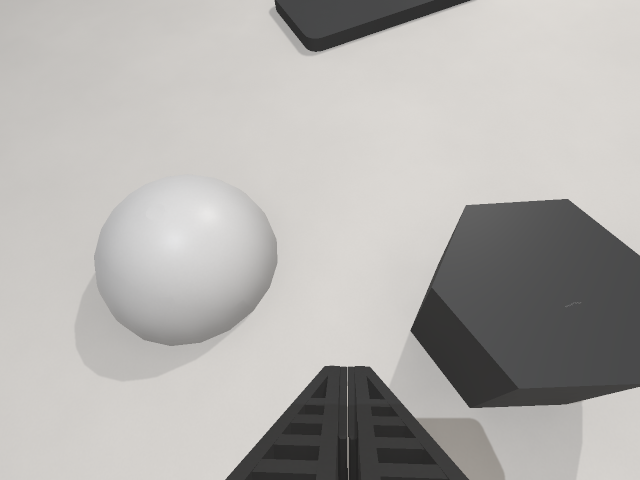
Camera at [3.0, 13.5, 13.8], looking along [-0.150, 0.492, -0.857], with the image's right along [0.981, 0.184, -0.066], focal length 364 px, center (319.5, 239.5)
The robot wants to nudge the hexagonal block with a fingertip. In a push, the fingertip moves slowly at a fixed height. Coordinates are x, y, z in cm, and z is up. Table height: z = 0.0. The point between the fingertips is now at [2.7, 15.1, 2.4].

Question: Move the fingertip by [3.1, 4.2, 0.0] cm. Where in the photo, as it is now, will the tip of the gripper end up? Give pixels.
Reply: [457, 277]

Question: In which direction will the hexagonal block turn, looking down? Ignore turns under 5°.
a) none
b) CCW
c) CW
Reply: c
